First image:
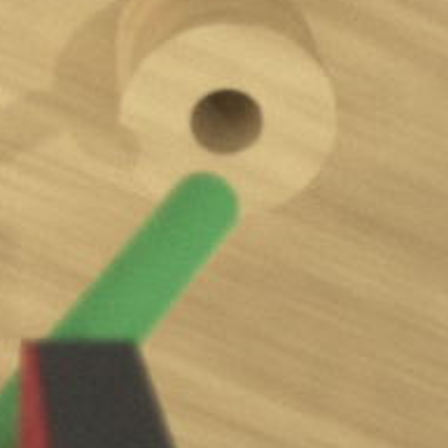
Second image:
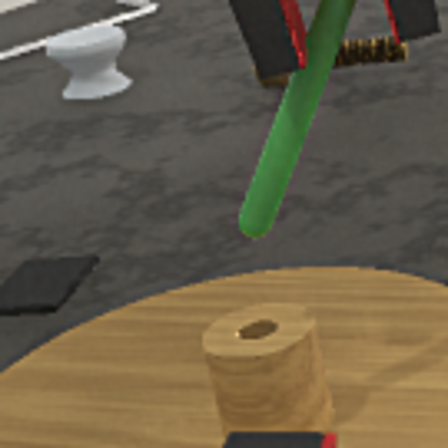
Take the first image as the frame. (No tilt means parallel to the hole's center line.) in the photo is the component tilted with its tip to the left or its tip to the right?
right

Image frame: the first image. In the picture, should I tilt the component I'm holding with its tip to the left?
Yes

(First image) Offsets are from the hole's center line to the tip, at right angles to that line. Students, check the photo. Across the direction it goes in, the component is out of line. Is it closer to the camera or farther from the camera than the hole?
Closer

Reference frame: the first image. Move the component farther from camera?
Yes

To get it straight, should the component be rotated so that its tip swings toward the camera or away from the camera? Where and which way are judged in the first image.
Away from the camera

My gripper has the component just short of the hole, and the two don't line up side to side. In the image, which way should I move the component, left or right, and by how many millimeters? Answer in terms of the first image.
Right, 1.5 mm

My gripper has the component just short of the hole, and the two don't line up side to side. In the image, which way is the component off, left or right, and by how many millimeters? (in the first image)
Left, 1.5 mm
